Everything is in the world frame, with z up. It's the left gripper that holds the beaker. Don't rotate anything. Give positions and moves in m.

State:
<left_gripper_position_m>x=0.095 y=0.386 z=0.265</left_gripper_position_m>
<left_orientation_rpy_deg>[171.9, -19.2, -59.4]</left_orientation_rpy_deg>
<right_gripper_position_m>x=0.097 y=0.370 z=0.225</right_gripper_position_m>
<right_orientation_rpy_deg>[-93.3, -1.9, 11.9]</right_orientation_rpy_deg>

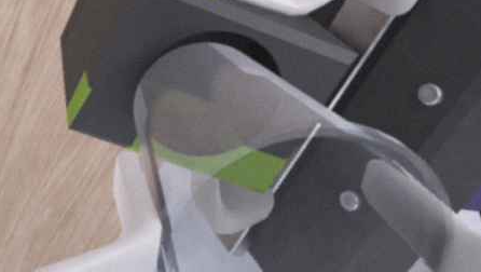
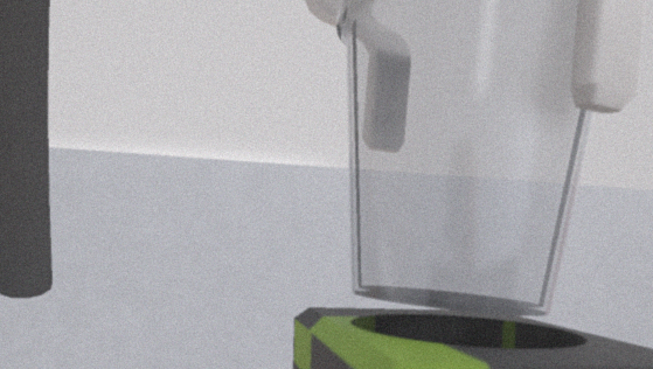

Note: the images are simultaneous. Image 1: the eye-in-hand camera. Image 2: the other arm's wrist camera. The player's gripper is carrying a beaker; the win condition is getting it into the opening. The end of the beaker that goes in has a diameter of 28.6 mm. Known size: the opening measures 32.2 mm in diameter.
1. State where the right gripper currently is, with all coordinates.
x=0.097 y=0.370 z=0.225
